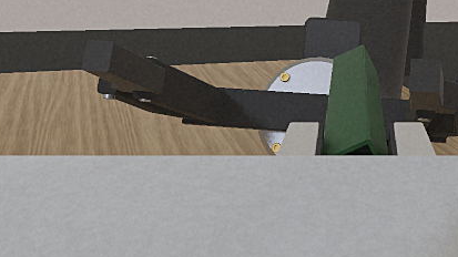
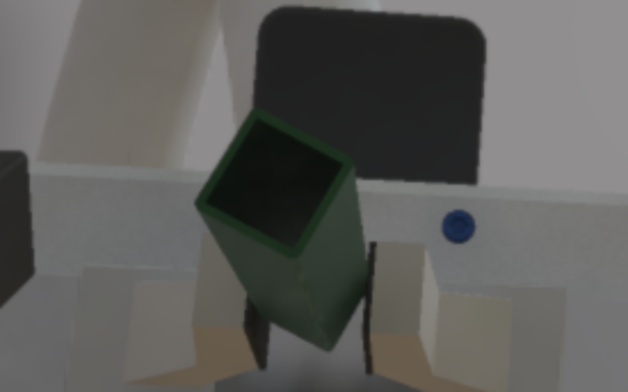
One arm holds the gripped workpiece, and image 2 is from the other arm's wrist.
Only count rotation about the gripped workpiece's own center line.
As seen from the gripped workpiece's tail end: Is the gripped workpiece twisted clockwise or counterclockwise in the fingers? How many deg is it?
Counterclockwise, 25°
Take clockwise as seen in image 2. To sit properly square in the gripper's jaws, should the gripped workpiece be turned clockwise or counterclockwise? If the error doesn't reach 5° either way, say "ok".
Counterclockwise
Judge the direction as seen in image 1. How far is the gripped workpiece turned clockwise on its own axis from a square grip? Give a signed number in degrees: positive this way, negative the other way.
-25
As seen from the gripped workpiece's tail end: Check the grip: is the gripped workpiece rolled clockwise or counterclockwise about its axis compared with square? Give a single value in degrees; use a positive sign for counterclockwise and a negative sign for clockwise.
25
